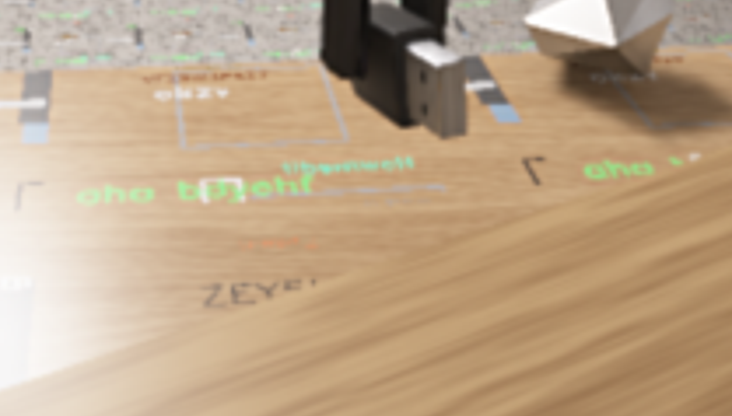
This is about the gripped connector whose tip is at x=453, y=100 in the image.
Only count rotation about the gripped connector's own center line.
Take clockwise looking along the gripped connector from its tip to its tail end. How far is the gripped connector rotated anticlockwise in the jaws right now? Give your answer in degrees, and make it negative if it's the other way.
8
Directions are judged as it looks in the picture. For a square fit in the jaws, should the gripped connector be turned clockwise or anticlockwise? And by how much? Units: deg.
8° clockwise
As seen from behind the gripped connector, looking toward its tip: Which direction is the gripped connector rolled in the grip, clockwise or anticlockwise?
Clockwise
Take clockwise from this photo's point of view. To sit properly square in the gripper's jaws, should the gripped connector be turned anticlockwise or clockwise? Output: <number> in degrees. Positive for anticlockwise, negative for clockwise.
-8
